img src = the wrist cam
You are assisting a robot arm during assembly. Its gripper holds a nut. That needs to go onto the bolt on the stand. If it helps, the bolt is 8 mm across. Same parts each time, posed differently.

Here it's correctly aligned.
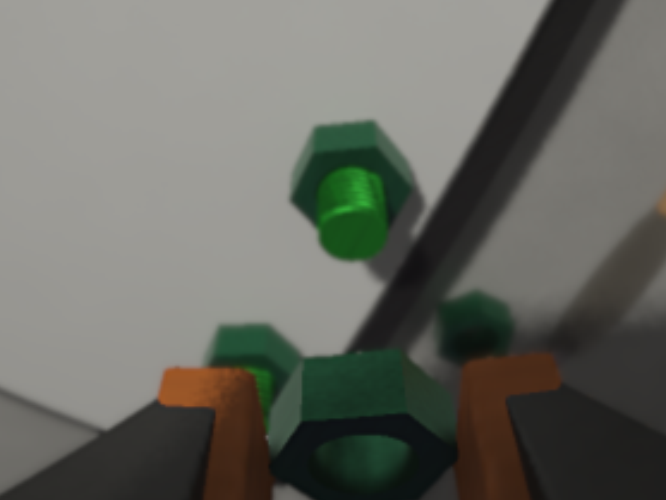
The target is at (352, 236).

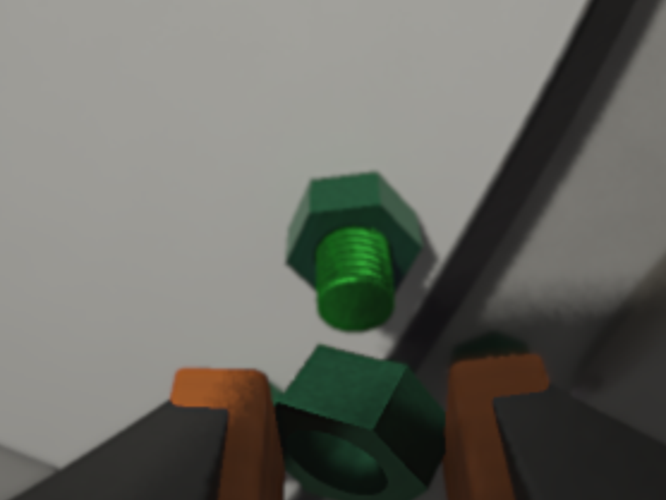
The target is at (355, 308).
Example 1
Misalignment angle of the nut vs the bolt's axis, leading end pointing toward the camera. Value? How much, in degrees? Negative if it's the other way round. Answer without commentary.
3
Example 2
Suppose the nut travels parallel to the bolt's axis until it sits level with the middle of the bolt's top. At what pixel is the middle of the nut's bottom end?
(364, 299)

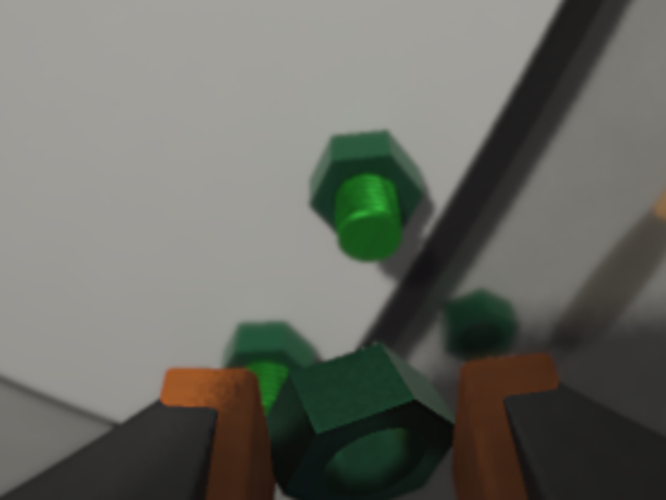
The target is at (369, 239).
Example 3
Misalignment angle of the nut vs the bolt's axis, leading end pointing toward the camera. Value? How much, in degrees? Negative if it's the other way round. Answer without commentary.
0
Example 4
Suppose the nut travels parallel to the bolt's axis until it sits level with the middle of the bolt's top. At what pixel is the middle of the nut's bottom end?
(339, 212)

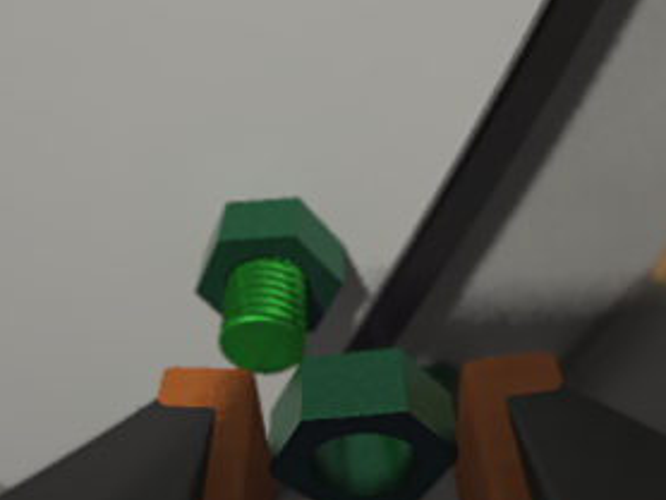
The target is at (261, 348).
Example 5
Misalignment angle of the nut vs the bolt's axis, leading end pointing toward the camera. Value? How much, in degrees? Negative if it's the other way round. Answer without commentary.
-1
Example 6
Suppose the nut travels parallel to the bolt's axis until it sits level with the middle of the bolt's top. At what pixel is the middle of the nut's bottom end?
(357, 353)

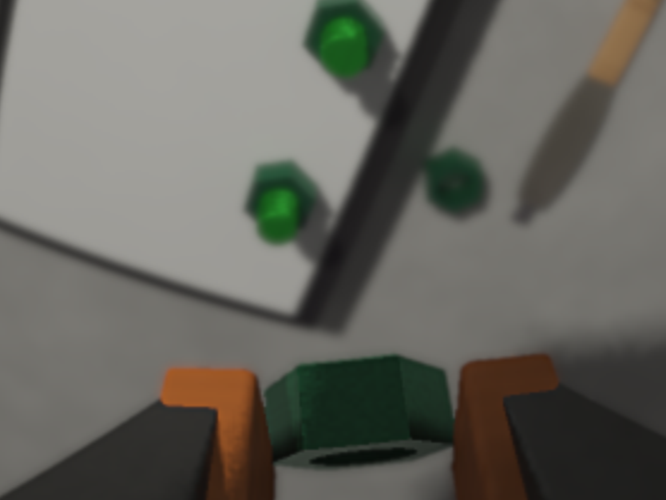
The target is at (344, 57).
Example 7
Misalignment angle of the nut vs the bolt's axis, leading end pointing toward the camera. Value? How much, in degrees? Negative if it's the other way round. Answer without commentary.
27
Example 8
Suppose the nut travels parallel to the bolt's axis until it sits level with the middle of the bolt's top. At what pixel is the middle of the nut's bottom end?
(343, 57)

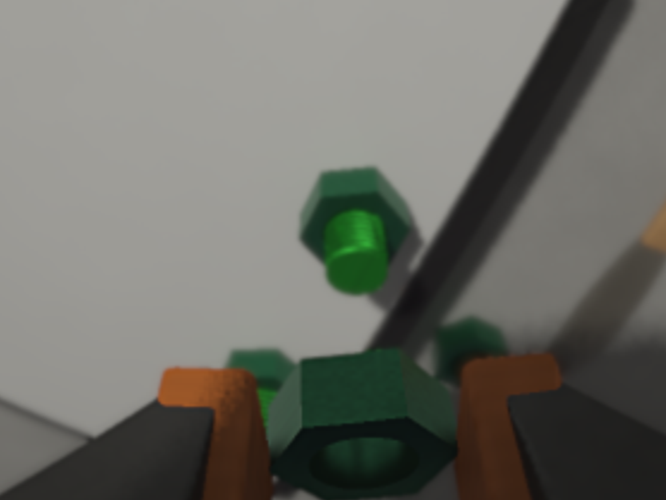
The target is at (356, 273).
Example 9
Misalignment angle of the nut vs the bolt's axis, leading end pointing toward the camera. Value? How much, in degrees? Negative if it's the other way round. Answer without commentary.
6
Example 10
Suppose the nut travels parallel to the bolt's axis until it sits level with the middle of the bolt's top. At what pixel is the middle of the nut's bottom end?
(350, 213)

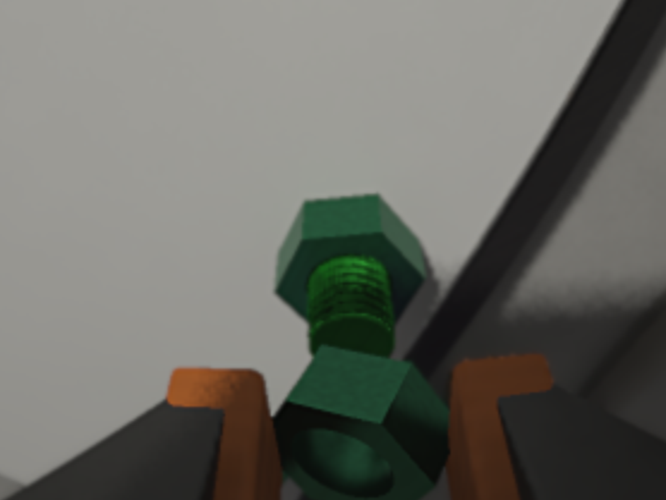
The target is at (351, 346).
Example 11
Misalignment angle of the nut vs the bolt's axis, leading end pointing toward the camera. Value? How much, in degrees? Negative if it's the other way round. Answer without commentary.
-2
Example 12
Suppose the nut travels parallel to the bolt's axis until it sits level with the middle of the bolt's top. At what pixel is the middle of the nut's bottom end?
(370, 354)

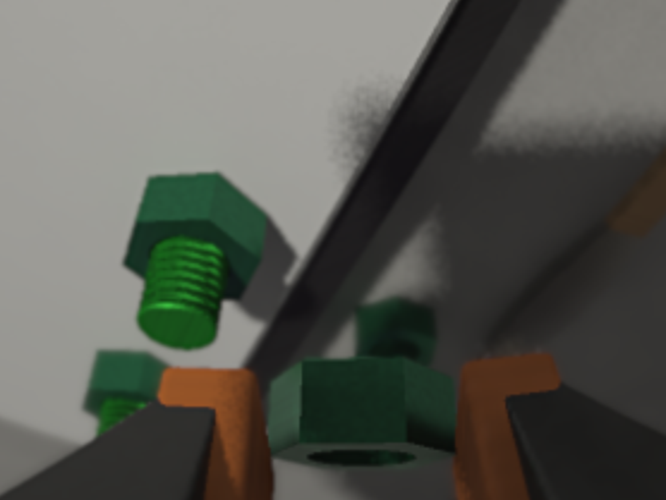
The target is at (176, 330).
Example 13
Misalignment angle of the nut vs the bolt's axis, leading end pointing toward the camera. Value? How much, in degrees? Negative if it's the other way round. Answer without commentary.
14
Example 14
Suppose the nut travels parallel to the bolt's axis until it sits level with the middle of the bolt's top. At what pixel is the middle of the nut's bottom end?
(359, 315)
